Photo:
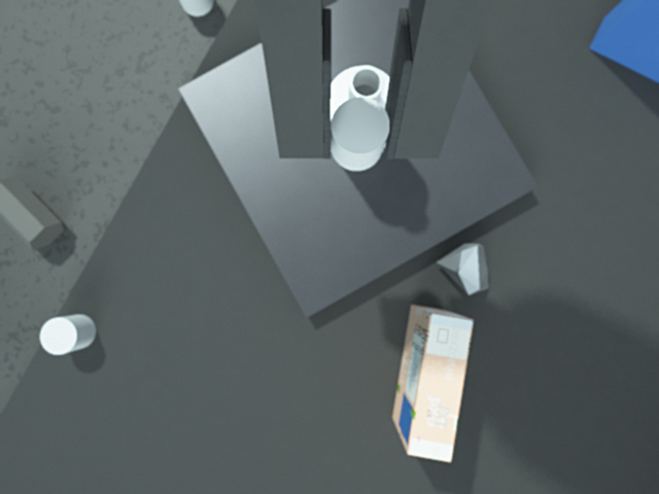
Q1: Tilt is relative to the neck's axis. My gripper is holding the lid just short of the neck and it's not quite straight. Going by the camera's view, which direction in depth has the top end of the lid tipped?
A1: Away from the camera
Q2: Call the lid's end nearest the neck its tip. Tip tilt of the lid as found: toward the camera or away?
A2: As found, the tip is tilted 2.3° toward the camera.
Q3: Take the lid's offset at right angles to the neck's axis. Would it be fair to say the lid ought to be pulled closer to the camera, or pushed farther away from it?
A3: pushed
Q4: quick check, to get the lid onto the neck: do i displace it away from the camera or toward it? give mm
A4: away from the camera, 25 mm
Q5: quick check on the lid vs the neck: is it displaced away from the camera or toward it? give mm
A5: toward the camera, 25 mm
